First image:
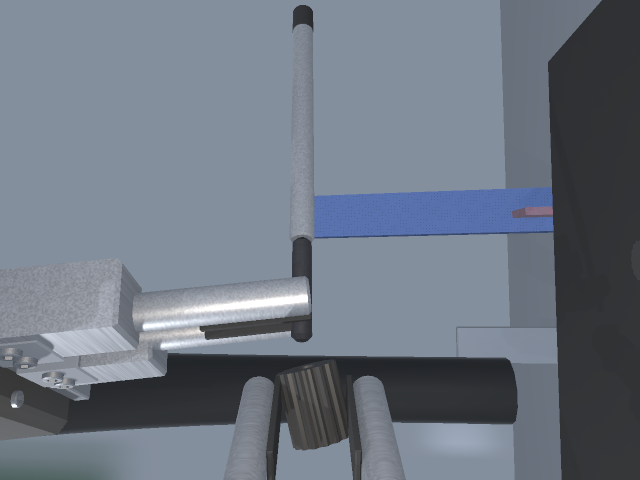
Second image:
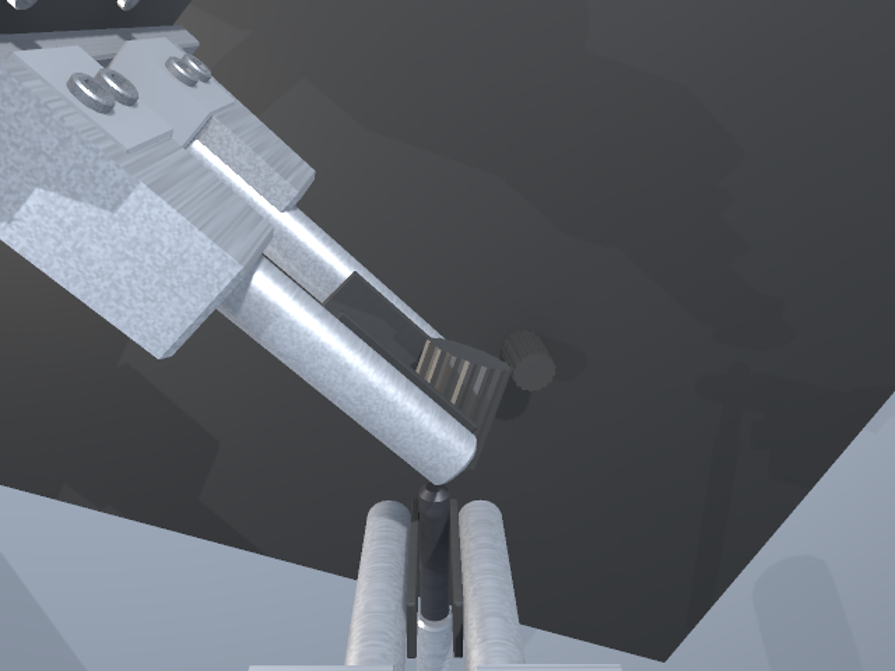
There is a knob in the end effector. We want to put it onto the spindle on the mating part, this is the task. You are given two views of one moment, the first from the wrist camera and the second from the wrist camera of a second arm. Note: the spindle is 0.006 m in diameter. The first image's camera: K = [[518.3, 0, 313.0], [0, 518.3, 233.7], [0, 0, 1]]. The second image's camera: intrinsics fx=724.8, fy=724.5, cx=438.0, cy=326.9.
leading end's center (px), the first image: (306, 366)
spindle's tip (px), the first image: (301, 340)
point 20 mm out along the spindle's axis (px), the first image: (301, 415)
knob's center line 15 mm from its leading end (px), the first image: (319, 422)
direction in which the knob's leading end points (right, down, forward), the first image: [-0.24, -0.96, 0.15]
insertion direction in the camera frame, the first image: [-0.01, -0.88, 0.48]
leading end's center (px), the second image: (435, 450)
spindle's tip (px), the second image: (434, 486)
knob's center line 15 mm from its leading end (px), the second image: (461, 376)
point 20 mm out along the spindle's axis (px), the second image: (434, 393)
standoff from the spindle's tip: 7.4 mm
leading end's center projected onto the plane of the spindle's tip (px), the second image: (435, 483)
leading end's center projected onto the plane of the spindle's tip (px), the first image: (306, 340)
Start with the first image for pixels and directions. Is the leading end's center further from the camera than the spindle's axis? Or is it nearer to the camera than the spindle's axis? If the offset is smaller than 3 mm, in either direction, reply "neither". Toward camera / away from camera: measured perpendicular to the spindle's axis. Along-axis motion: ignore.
neither
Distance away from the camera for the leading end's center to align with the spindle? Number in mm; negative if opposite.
-0.1
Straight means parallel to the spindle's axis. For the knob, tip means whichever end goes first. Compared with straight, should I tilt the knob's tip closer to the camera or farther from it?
Farther from the camera.
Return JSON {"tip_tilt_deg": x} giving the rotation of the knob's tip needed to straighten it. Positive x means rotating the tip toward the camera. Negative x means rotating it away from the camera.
{"tip_tilt_deg": -20}
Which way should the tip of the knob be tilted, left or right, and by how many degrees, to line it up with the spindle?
Right, 14 degrees
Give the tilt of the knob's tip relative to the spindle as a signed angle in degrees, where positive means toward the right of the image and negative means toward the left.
-14°
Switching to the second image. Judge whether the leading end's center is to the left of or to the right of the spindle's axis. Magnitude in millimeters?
right, 0.1 mm
